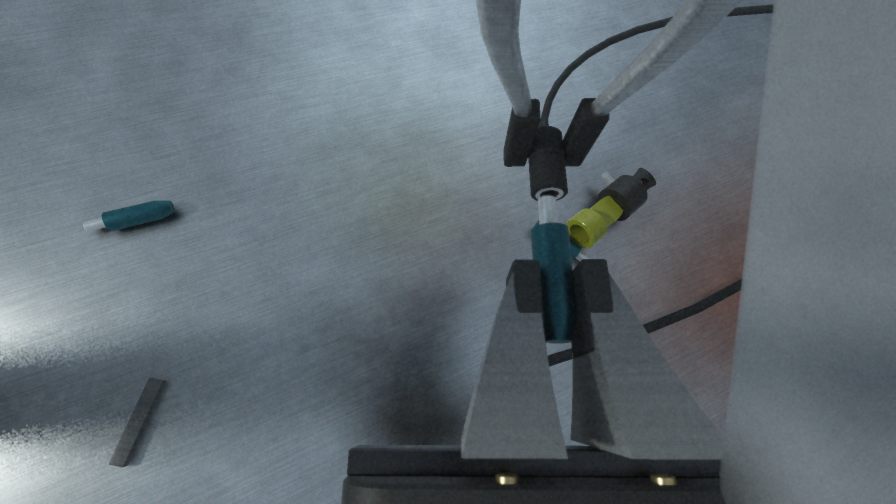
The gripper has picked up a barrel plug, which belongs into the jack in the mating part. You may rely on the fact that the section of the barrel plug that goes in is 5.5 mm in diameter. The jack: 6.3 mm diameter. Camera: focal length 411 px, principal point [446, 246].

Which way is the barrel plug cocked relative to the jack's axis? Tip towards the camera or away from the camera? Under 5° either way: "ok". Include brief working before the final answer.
Tip at [546, 197]
30 mm back along its center line: [554, 291]
If it were straight, that would be at [554, 291]
The difference has a component of 0.0 px away from the camera
At about 0.89 px/mm, that's 0.0 / 0.89 = 0.0 mm
Its back end leans asin(0.0 / 30) = 0° that way
Answer: ok
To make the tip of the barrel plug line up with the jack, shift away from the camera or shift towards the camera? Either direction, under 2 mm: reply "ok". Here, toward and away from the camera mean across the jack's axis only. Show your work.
Tip at [546, 197], jack at [549, 194]
Gap along the axis ≈ 5.5 mm
Pushed straight in, it lands at [545, 182]
Its miss has a component of 12.6 px towards the camera
Scale that way ≈ 1.48 px/mm
Offset = 12.6 / 1.48 = 8.5 mm
Answer: away
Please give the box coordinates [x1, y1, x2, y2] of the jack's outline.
[539, 189, 558, 198]
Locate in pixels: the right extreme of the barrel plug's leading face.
[552, 196]
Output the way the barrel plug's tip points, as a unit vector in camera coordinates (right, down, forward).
[0.01, -0.93, 0.36]
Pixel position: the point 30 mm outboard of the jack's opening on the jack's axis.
[556, 280]
